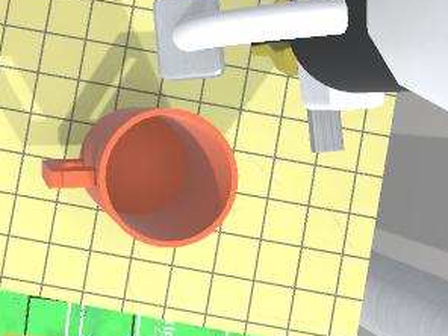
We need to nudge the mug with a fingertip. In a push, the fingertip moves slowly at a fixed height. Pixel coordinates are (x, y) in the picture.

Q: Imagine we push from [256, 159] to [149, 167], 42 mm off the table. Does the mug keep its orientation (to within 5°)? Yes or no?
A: Yes
